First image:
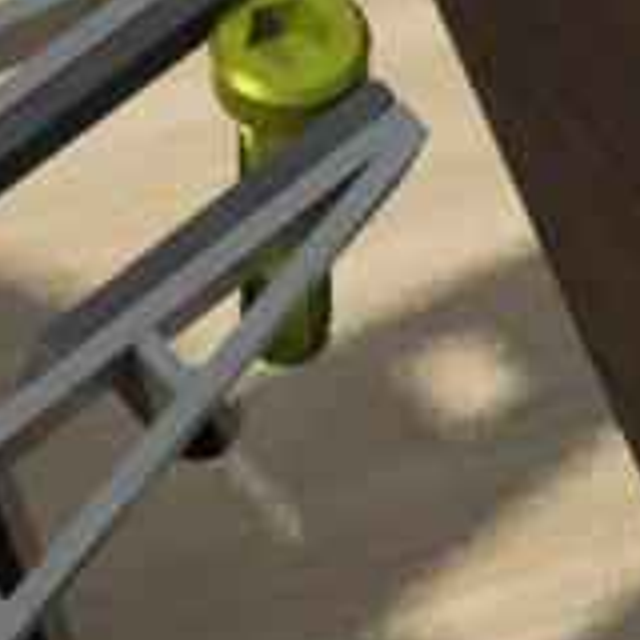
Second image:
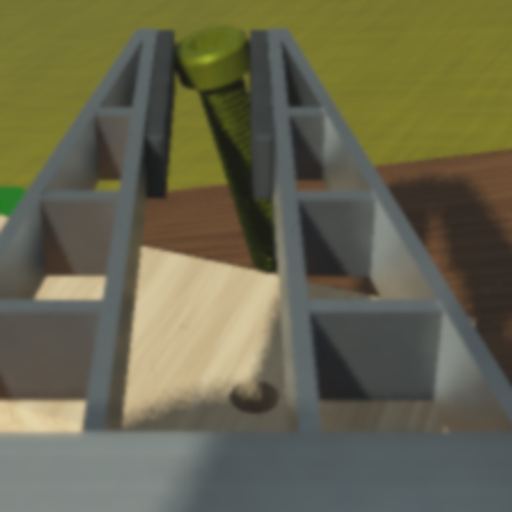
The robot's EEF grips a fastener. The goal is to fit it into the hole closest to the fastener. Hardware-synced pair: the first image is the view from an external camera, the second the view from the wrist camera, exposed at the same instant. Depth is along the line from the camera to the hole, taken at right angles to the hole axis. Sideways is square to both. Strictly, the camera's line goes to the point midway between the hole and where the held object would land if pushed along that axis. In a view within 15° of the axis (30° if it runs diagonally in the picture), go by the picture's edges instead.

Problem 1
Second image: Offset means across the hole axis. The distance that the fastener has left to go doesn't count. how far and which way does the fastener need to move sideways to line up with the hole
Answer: 2.5 mm left

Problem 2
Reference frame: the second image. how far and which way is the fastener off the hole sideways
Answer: 2.5 mm right

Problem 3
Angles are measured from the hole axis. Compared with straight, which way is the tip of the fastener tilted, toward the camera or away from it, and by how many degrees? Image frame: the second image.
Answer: Away from the camera, 2°

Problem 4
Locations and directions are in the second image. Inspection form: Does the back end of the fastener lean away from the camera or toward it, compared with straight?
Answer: The back end leans 2° toward the camera.

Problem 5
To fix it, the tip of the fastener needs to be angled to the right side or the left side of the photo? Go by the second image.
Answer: It needs to be angled to the left side.
